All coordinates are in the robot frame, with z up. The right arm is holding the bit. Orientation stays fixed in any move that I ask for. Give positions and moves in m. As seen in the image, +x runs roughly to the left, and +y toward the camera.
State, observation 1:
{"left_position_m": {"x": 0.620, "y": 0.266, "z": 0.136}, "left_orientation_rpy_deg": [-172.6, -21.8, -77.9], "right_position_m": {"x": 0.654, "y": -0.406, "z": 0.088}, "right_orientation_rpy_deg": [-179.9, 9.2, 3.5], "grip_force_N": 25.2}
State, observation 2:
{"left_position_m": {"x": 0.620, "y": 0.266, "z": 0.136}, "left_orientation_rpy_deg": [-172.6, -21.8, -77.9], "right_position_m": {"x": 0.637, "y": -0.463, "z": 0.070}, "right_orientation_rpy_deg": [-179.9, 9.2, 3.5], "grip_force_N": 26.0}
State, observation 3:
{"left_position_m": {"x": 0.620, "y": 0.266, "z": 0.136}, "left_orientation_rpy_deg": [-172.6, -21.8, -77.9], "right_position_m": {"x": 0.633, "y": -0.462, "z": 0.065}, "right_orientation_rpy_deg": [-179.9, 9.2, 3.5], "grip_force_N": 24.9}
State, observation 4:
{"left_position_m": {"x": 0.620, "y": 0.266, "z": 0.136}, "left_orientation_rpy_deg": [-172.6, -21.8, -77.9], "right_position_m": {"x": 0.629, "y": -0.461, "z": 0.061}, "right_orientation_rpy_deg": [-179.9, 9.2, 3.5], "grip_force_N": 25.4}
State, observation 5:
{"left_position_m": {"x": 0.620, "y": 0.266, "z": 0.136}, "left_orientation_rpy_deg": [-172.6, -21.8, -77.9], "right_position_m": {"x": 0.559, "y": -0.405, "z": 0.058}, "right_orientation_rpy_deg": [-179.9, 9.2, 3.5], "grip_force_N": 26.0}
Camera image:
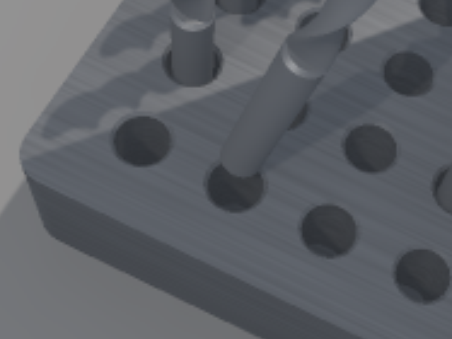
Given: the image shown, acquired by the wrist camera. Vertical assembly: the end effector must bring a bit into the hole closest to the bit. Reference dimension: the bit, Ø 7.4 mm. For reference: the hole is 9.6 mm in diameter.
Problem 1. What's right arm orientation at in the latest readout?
[-179.9, 9.2, 3.5]
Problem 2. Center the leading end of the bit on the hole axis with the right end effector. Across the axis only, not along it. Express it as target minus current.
{"x": 0.000, "y": 0.003, "z": 0.000}
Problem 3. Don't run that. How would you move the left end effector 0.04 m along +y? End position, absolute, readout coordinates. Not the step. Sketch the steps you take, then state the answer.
Now at {"x": 0.620, "y": 0.266, "z": 0.136}
Move by {"x": 0.000, "y": 0.040, "z": 0.000}
x: 0.620 + 0.000 = 0.620
y: 0.266 + 0.040 = 0.306
z: 0.136 + 0.000 = 0.136
Final answer: {"x": 0.620, "y": 0.306, "z": 0.136}
